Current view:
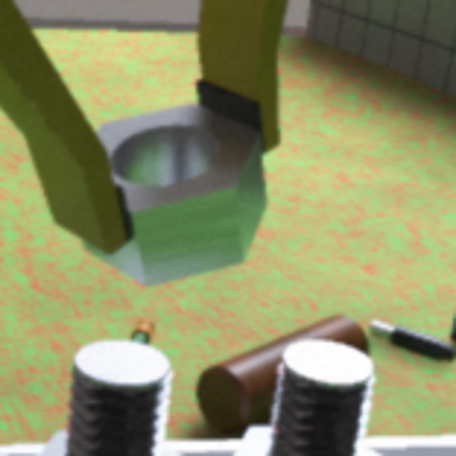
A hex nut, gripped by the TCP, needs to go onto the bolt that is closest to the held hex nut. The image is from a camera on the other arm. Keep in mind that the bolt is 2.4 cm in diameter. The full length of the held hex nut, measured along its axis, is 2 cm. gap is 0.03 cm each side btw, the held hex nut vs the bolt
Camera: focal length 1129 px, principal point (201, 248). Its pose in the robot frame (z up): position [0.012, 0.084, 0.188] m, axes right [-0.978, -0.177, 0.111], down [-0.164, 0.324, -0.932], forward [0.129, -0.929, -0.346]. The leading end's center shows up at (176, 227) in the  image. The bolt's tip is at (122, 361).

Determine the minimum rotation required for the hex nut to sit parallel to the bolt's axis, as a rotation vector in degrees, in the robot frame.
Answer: [19, -10, 0]
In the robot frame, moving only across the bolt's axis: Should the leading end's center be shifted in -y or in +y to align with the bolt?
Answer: +y
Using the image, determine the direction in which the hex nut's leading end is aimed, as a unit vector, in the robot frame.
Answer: [-0.17, -0.33, -0.93]
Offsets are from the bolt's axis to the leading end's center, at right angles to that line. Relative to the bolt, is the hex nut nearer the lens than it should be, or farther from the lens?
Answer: Farther
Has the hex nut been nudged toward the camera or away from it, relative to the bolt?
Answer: Away from it
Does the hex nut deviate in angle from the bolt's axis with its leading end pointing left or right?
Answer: right
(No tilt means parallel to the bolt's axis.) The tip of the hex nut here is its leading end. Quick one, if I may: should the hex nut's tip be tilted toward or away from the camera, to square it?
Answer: Toward
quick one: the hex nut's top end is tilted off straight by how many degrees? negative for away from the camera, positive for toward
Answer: +17.3°
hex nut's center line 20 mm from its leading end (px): (164, 155)
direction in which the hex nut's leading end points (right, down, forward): [0.12, 0.79, 0.60]
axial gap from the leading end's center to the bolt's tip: 32.9 mm
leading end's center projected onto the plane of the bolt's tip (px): (162, 354)
